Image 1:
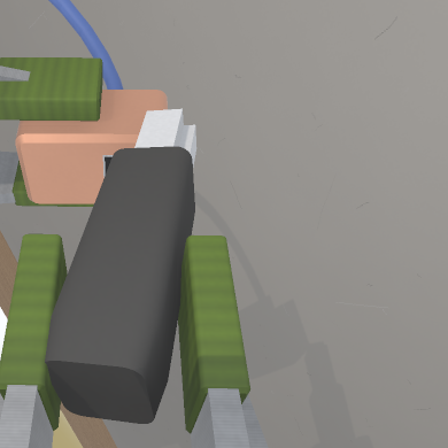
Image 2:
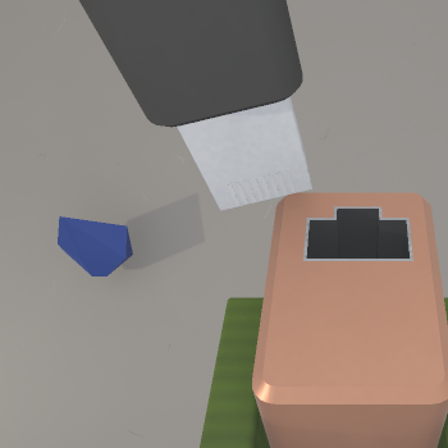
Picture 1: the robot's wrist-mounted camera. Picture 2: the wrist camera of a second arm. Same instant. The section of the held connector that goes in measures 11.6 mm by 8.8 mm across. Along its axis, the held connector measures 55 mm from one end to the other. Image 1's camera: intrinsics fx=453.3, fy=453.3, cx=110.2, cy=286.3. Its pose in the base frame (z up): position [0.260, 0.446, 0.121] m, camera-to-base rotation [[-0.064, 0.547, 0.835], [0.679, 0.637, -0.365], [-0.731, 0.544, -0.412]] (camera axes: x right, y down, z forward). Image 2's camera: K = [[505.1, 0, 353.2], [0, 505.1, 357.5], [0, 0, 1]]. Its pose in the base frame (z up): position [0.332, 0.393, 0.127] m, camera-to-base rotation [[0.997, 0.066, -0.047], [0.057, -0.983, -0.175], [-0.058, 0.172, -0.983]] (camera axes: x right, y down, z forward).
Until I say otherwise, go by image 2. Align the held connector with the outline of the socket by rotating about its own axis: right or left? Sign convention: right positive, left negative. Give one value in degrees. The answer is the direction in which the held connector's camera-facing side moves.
-11
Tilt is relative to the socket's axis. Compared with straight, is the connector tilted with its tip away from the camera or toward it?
It's tilted with its tip away from the camera.
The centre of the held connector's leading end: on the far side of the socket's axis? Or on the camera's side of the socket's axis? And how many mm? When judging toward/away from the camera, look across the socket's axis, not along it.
Far side, 10 mm
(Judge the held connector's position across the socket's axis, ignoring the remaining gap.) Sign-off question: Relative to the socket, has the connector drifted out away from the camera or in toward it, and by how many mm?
Out away from the camera, 10 mm
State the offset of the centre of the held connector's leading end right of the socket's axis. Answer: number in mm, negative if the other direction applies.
-11
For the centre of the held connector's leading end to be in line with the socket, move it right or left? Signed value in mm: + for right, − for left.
11
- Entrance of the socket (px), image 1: [121, 177]
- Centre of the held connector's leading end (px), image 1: [167, 137]
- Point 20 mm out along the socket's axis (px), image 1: [119, 250]
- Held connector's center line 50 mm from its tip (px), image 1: [110, 355]
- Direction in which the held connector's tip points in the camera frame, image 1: [0.22, -0.75, 0.62]
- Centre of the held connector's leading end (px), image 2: [263, 181]
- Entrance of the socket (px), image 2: [358, 239]
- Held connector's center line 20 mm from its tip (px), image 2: [203, 20]
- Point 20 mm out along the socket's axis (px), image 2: [359, 58]
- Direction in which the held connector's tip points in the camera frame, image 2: [0.11, 0.41, 0.90]
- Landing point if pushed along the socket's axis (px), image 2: [265, 191]
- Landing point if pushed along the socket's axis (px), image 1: [167, 132]
